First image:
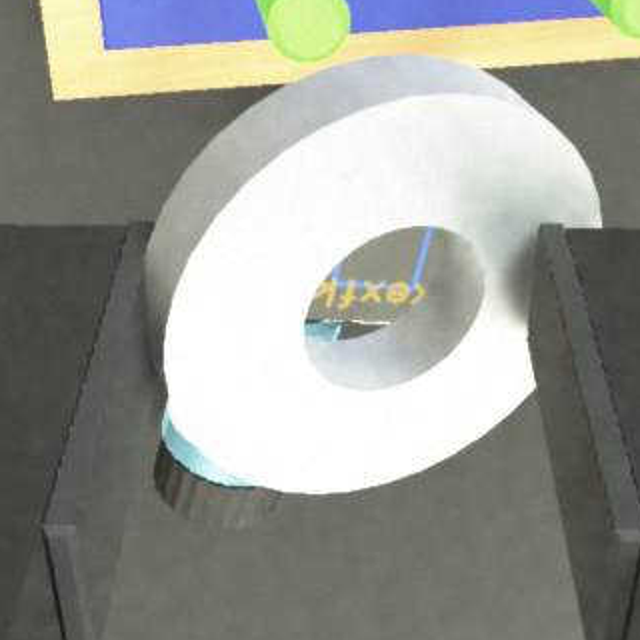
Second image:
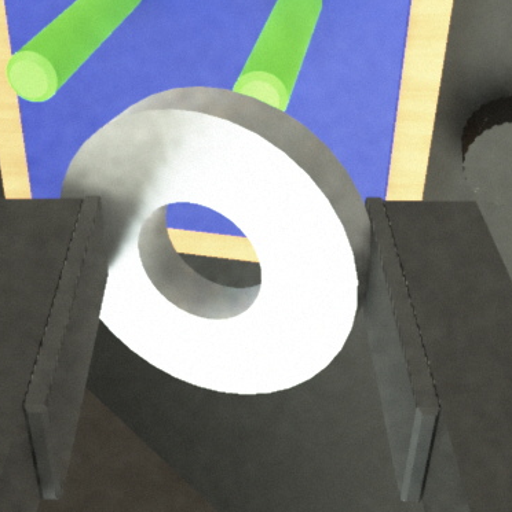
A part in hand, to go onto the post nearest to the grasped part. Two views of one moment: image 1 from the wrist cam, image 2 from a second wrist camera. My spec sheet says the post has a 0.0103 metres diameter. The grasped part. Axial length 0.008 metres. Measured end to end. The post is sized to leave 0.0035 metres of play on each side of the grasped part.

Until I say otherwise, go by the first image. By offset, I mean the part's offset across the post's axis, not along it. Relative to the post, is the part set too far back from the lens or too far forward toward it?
Too far back from the lens, 1 mm.
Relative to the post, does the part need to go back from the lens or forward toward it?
Forward toward the lens, 1 mm.
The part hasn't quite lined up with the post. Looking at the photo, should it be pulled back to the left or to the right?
It should be pulled back to the right.
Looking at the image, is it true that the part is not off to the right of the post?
Yes
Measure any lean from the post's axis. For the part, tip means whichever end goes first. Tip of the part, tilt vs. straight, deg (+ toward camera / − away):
5°
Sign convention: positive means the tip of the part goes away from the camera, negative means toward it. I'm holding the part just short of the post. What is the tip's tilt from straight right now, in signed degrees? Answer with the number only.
-5
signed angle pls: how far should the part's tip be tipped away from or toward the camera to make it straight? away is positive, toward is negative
+5°
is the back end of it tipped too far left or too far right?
right
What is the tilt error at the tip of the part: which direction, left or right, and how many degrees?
Left, 11°
